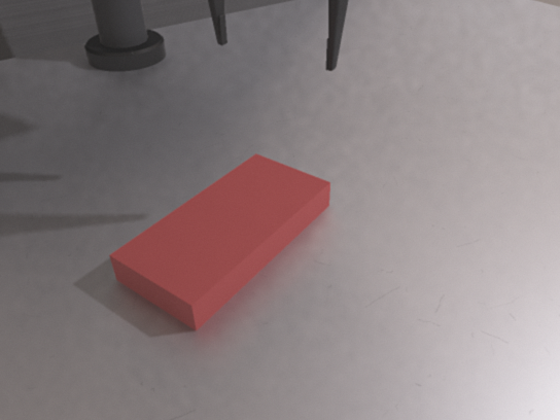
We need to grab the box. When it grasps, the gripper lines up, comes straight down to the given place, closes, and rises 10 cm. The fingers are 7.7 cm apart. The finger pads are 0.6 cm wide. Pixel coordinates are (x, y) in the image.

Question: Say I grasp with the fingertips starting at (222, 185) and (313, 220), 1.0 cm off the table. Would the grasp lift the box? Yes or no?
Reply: Yes
